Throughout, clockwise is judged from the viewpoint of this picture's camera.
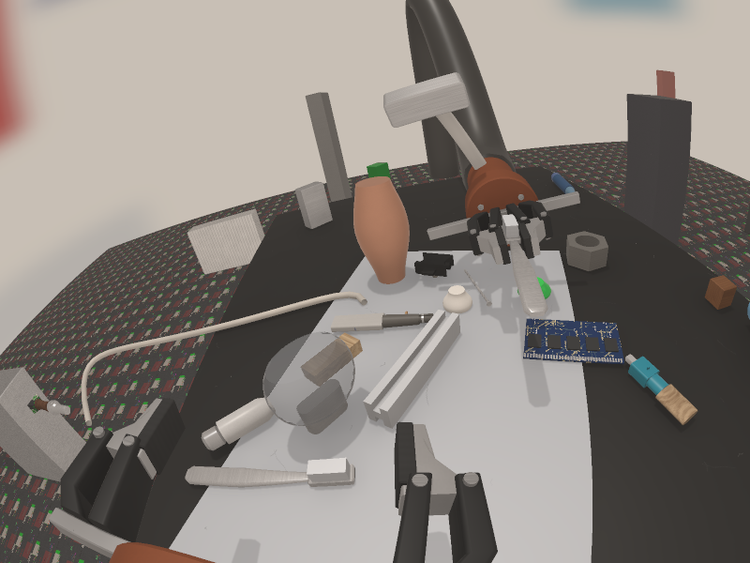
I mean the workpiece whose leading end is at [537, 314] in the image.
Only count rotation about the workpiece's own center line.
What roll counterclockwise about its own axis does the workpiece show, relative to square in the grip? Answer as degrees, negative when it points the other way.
-10.1
